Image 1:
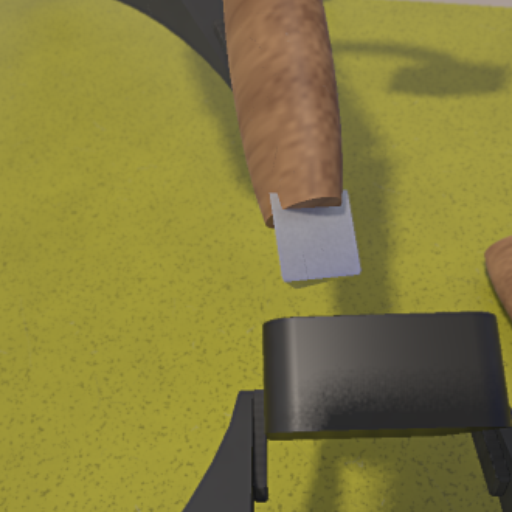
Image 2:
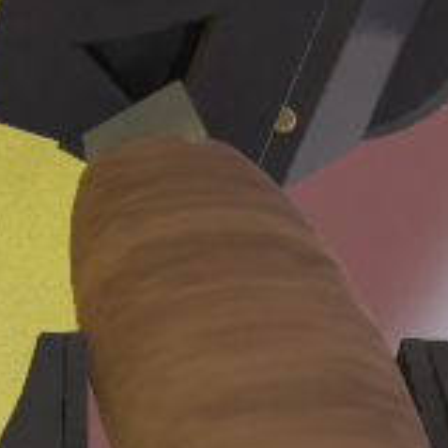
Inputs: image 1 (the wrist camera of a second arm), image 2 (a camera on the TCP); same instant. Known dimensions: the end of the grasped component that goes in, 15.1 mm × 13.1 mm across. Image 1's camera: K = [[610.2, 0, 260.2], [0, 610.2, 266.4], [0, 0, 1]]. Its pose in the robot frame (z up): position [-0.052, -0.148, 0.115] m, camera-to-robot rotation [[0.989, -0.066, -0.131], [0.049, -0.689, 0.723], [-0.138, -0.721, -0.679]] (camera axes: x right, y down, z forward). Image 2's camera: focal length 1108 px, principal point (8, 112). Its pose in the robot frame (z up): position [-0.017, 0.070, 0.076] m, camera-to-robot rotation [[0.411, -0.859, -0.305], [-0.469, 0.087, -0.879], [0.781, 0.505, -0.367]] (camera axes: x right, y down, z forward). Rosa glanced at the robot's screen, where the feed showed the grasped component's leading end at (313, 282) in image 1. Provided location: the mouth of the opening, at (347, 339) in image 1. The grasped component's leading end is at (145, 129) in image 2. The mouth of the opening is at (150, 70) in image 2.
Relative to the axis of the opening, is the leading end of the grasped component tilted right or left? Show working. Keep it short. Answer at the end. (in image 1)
Leading end at (313, 282)
50 mm back along its center line: (272, 27)
If it were straight, that would be at (300, 47)
The difference has a component of 25.3 px left
At about 5.05 px/mm, that's 25.3 / 5.05 = 5.0 mm
Its rear end leans asin(5.0 / 50) = 6° that way, so its leading end points right
So: right
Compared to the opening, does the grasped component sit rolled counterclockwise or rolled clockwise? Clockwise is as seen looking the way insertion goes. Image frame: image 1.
counterclockwise
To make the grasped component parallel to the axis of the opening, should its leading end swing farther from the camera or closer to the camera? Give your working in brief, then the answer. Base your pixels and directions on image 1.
Leading end at (313, 282)
50 mm back along its center line: (272, 27)
If it were straight, that would be at (300, 47)
The difference has a component of 26.5 px closer to the camera
At about 3.3 px/mm, that's 26.5 / 3.3 = 8.0 mm
Its rear end leans asin(8.0 / 50) = 9° that way, so its leading end points farther from the camera
So: closer
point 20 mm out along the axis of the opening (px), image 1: (340, 232)
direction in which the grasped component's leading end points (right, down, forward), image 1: [0.14, 0.98, -0.15]
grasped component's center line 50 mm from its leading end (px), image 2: (244, 379)
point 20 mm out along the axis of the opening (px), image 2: (165, 115)
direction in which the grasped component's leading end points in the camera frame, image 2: [-0.08, -0.46, 0.88]
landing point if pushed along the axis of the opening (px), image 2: (138, 104)
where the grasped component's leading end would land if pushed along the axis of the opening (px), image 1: (316, 340)
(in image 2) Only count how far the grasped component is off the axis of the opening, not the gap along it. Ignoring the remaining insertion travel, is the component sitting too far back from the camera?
Yes.
